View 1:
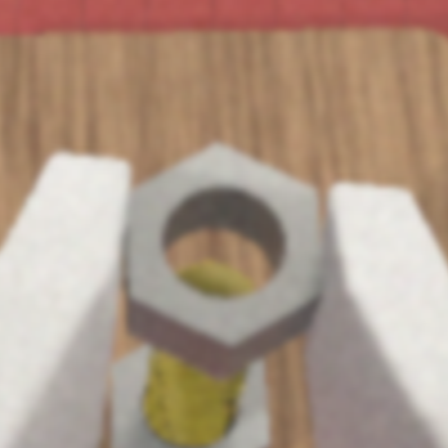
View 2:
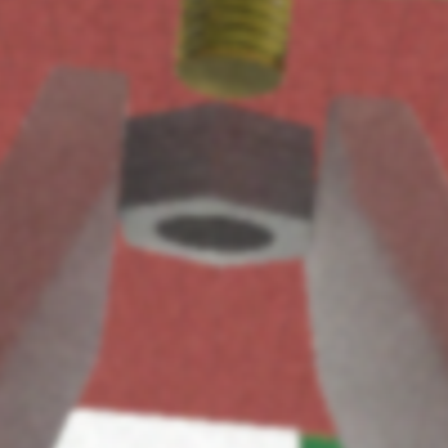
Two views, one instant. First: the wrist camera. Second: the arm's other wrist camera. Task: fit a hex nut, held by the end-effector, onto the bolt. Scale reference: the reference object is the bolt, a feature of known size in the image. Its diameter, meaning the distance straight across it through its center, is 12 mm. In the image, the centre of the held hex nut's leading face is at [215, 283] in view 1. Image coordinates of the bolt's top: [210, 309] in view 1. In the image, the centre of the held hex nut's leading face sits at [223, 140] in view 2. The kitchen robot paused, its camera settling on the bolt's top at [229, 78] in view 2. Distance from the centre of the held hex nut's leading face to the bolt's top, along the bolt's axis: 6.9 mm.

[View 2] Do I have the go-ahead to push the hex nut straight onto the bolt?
Yes. It's lined up and straight, so push it straight on.
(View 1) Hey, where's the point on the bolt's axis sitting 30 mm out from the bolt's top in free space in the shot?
[236, 180]
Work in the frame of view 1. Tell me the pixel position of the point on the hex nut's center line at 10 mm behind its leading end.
[224, 242]
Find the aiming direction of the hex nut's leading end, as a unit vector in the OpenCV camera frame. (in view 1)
[-0.01, 0.39, 0.92]
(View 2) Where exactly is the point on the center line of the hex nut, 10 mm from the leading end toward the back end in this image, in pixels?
[214, 232]
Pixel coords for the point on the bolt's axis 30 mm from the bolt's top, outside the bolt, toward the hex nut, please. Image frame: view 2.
[203, 357]
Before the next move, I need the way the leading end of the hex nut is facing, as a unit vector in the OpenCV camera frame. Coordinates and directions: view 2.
[0.11, -0.95, 0.30]
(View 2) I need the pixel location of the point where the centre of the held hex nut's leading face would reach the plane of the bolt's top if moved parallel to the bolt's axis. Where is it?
[228, 78]
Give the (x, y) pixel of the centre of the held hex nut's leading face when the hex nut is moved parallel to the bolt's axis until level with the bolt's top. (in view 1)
[210, 309]
